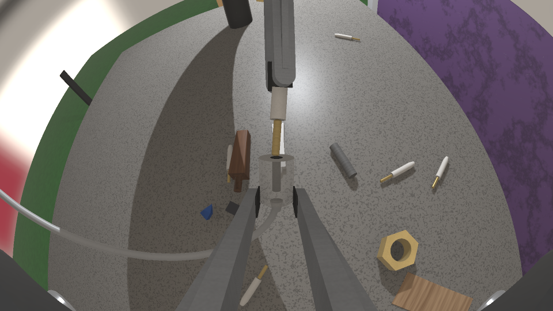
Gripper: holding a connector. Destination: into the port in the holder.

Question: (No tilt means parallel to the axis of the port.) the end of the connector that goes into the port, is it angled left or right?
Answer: left

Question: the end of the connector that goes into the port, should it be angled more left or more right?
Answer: right

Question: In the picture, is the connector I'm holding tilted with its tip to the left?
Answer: Yes

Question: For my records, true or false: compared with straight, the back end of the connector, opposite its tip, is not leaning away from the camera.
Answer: False
